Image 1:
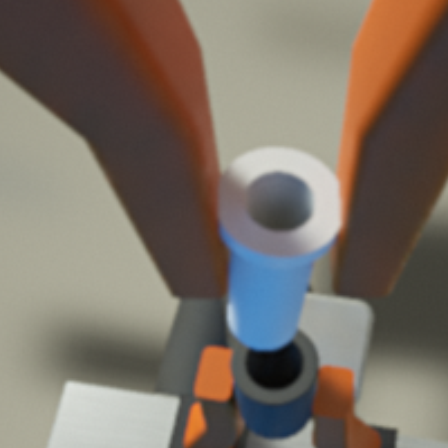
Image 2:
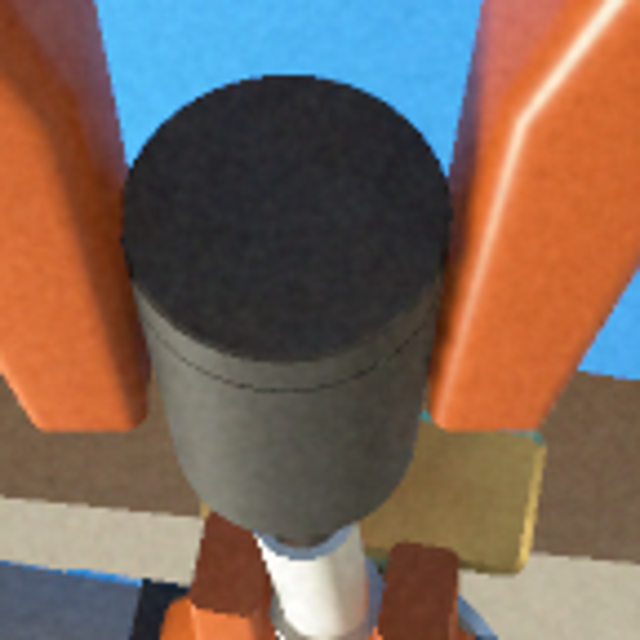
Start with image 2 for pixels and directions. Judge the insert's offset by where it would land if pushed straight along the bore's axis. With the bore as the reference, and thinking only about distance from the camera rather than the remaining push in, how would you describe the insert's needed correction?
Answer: Closer to the camera
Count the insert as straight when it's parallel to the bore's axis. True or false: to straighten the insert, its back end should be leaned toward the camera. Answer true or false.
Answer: false
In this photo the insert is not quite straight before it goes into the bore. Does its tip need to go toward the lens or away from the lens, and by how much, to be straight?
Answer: Toward the lens, 3°
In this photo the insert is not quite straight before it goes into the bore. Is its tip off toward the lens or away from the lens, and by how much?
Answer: Away from the lens, 3°
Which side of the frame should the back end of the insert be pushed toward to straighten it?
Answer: Left
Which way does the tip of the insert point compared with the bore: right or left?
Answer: Left
